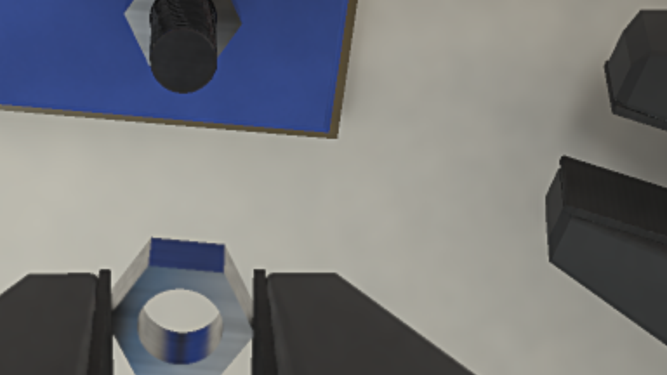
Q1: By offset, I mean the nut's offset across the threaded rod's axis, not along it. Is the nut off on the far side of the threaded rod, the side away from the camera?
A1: Yes

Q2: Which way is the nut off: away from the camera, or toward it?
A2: away
